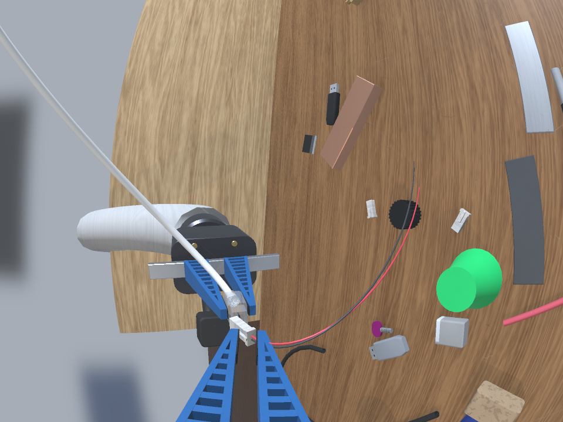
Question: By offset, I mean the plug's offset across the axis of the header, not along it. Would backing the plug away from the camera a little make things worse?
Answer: No
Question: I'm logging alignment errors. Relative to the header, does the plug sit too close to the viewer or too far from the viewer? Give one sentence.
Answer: It sits too close to the viewer.
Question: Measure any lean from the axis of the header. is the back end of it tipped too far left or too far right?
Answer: right
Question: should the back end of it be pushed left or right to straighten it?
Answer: left
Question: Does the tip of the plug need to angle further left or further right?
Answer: Further right
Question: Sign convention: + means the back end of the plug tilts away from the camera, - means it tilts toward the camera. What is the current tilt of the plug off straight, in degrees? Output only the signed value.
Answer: +6
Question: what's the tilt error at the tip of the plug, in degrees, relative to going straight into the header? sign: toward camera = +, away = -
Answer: +6°
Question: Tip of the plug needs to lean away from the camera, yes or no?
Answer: Yes
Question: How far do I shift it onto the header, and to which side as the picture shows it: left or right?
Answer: 4.0 mm to the right
